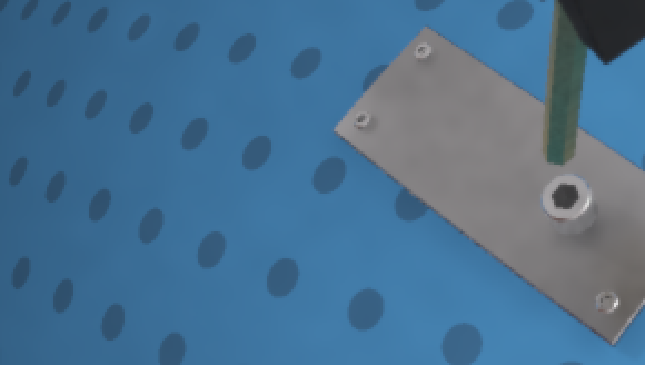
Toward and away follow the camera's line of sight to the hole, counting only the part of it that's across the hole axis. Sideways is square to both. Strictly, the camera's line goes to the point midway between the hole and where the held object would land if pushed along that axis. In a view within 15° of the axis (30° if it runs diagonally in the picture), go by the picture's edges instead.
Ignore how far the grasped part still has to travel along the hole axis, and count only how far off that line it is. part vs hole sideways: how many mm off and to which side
1.9 mm, right
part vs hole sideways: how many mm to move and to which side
1.9 mm, left
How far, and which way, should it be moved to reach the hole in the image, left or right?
1.9 mm left
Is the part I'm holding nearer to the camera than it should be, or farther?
It's nearer than it should be.
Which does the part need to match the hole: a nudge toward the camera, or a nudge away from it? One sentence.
It needs a nudge away from the camera.
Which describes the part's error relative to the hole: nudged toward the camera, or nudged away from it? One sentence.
It's nudged toward the camera.
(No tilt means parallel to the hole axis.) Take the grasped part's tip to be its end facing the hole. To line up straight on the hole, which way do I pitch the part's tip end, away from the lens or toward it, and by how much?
Away from the lens, 7°
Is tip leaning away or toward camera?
toward
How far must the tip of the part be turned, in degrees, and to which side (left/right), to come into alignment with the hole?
18 degrees, right
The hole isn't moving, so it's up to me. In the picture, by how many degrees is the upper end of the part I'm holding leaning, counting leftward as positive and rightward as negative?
-18°
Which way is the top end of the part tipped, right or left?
It's tipped right.
